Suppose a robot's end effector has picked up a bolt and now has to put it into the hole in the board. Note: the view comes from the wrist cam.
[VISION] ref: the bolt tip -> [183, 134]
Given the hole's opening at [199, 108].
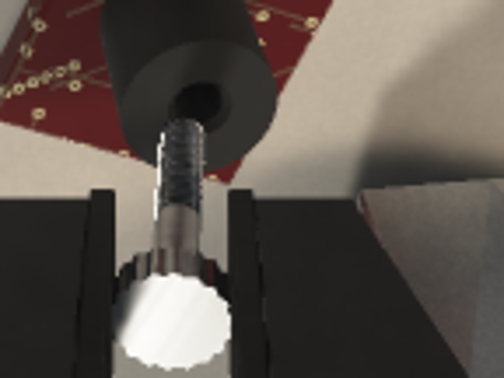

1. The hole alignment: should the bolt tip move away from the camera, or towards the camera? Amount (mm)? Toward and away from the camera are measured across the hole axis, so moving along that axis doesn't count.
Towards, 1.8 mm
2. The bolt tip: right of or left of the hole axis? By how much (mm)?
Left, 2.1 mm
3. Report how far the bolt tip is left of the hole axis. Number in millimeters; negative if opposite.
2.1
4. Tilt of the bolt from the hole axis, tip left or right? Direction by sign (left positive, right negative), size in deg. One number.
-13.1
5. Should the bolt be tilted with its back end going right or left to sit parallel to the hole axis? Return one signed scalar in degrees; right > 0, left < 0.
13.1
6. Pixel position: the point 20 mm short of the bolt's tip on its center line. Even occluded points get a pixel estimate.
[171, 308]
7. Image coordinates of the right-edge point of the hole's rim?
[223, 100]
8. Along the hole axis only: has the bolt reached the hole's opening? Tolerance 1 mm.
Yes
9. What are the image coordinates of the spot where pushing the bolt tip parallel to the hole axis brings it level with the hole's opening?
[182, 130]
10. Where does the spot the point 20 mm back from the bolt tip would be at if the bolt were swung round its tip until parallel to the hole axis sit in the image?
[231, 303]
